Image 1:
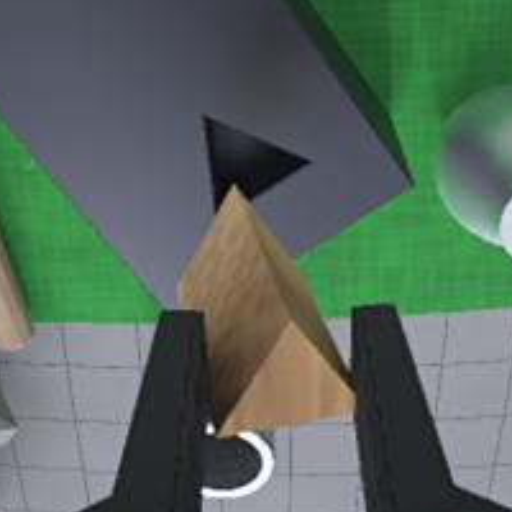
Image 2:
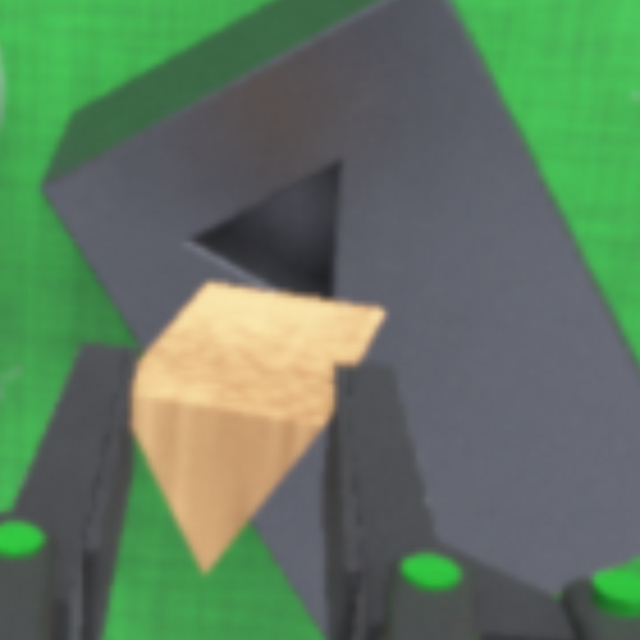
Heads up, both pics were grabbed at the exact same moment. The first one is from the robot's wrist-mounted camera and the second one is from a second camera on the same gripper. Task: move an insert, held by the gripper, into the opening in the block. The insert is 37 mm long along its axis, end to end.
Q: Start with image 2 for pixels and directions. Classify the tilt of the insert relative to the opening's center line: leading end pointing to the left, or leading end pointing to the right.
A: right
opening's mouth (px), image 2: (286, 244)
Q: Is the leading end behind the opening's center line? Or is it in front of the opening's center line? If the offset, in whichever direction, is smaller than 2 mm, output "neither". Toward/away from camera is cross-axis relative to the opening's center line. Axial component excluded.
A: neither
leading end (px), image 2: (291, 345)
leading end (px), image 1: (237, 249)
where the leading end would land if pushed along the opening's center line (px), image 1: (241, 165)
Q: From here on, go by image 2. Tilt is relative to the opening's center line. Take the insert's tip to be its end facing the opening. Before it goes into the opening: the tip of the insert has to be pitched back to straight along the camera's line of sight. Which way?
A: Toward the lens
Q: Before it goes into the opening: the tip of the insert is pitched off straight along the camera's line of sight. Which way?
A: Away from the lens
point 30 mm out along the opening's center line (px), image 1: (241, 242)
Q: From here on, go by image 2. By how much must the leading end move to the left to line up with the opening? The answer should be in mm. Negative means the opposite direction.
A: 1
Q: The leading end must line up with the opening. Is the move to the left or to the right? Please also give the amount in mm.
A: 1 mm left
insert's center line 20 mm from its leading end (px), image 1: (263, 319)
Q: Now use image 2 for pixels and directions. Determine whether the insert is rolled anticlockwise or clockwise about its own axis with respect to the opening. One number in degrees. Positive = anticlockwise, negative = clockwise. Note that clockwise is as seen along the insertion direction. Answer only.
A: -33
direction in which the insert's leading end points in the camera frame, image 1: [-0.22, -0.34, 0.92]
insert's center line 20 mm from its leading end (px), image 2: (252, 404)
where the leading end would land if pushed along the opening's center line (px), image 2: (291, 249)
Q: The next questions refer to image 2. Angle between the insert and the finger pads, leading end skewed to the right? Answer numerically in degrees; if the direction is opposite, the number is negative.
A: 13
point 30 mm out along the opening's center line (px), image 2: (285, 328)
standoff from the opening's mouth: 34 mm
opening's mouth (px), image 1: (244, 168)
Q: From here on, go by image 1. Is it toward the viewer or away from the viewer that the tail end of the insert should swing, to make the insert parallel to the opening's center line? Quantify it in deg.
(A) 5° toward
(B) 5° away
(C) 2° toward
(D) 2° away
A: C
